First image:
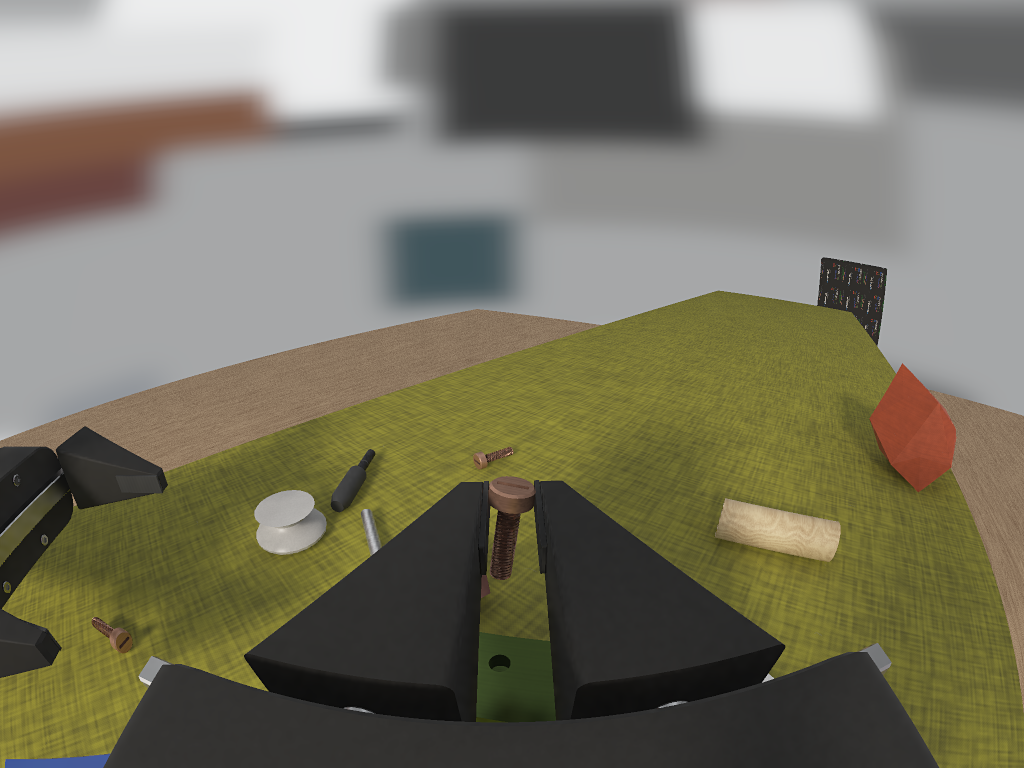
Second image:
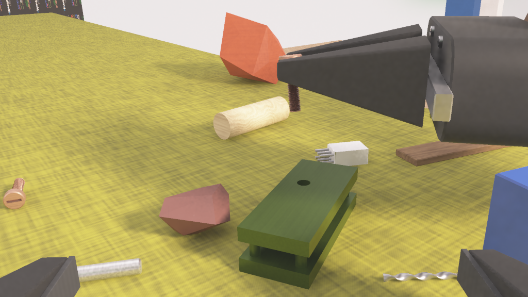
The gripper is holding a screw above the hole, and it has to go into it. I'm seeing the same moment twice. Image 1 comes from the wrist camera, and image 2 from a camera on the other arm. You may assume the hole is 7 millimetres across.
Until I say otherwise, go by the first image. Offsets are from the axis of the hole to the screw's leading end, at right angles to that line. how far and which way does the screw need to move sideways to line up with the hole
1.6 mm left
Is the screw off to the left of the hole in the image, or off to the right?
It's off to the right.
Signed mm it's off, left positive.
-1.6 mm
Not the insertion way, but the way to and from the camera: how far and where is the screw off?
4.5 mm too far from the camera
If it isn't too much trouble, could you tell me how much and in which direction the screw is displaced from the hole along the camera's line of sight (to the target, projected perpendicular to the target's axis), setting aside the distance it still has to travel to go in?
4.5 mm away from the camera
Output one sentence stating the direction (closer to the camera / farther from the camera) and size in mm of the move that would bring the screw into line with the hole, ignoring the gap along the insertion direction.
Move it 4.5 mm closer to the camera.
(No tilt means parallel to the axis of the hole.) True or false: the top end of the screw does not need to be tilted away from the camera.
True
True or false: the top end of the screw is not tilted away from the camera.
False
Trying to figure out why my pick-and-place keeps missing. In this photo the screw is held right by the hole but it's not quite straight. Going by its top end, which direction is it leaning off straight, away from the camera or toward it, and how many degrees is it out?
Away from the camera, 6°
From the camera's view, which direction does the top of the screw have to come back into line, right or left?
Left
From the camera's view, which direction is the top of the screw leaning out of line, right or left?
Right
